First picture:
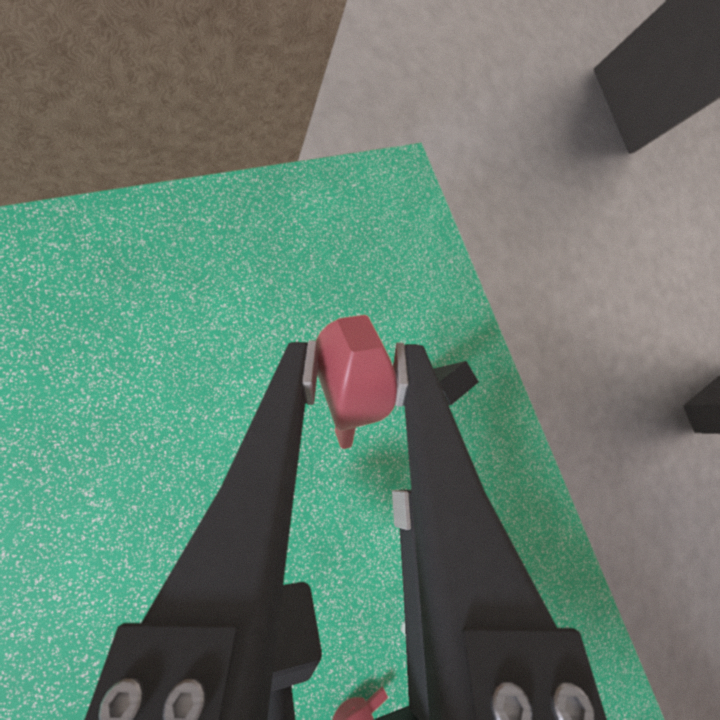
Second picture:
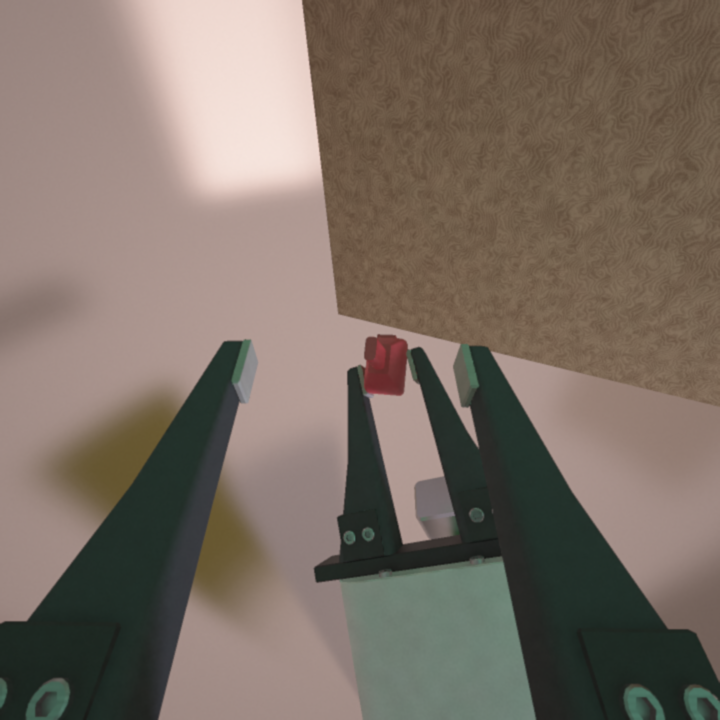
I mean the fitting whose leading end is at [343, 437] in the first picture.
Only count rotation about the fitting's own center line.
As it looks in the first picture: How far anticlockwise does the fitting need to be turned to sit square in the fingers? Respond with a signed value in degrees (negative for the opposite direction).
-20

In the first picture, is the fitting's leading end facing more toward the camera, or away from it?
Away

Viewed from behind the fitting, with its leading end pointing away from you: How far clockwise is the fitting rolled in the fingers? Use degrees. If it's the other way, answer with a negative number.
-20

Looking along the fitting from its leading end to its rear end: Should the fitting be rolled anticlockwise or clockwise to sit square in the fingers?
Anticlockwise
